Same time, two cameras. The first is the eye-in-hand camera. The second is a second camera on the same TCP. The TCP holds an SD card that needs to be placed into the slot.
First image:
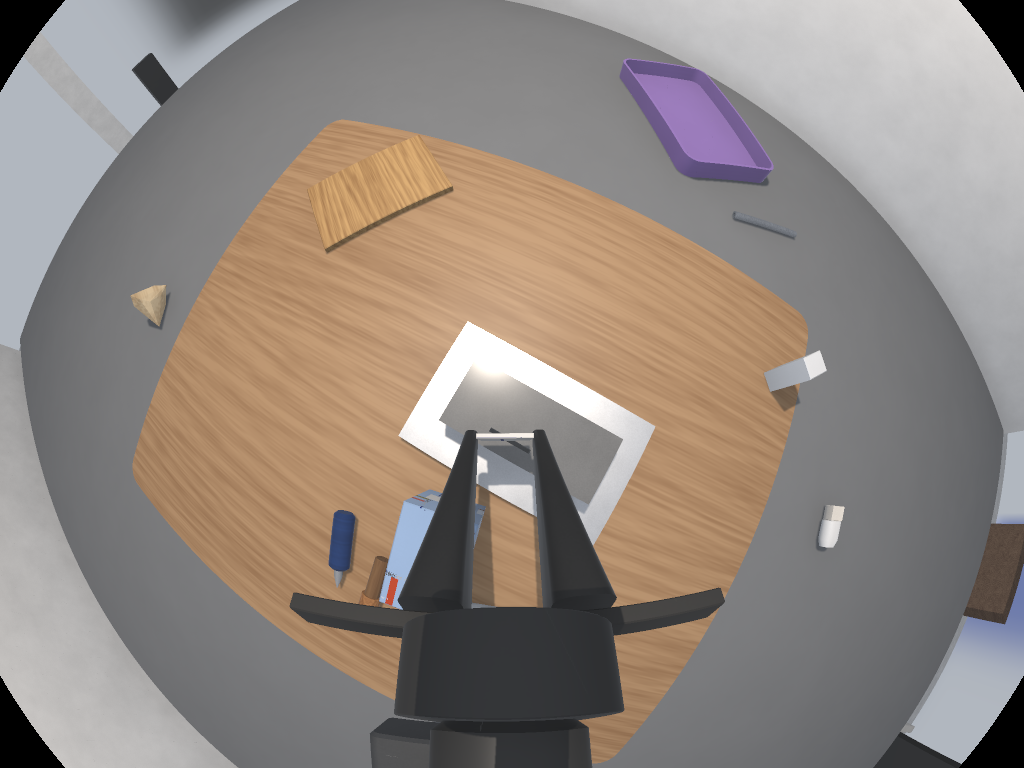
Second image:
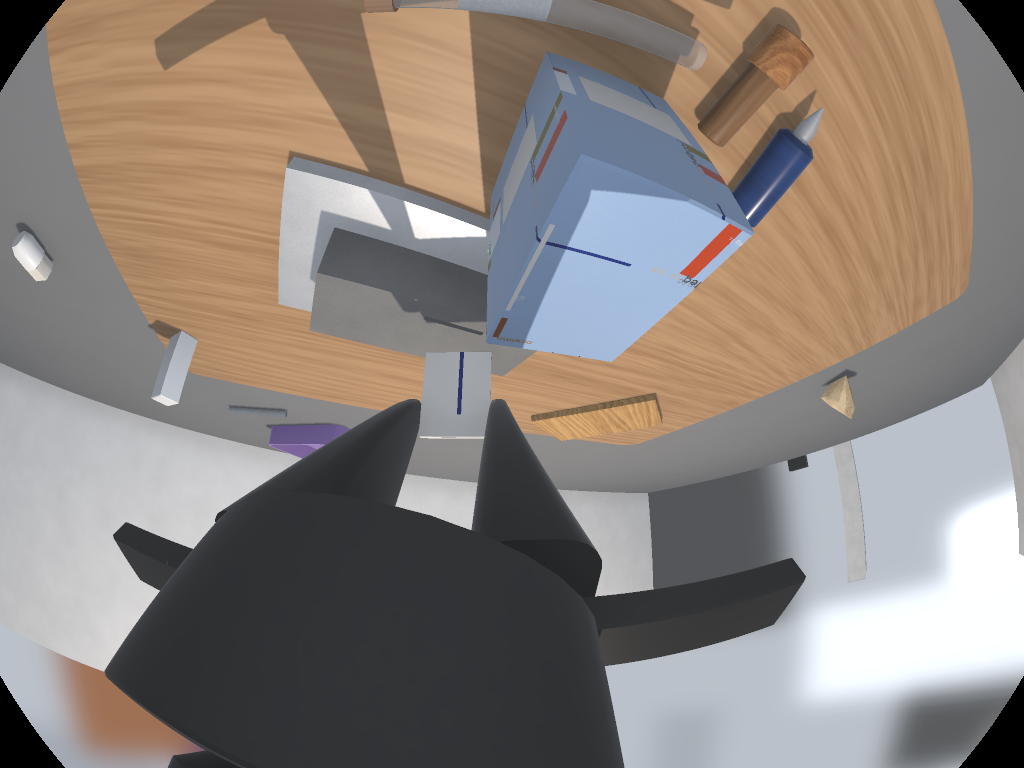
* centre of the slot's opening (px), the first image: [509, 440]
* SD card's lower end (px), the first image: [505, 438]
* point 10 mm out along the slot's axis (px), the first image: [510, 440]
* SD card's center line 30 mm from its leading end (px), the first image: [505, 436]
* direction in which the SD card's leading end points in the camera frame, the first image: [-0.01, 0.19, 0.98]
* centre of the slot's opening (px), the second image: [454, 326]
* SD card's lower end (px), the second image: [458, 352]
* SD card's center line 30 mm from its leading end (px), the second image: [454, 432]
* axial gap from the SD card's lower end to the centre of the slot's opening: 11.4 mm
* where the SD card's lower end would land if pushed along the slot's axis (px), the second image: [460, 326]
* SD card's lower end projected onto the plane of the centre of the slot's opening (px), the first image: [505, 439]
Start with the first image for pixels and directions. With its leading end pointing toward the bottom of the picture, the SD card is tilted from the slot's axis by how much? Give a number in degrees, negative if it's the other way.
0
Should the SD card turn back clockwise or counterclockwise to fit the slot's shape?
clockwise
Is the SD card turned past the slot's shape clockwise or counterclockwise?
counterclockwise
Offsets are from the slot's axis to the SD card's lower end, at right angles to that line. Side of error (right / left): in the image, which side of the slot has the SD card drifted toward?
Left
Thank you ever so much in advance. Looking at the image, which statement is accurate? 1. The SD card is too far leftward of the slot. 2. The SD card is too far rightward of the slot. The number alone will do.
1
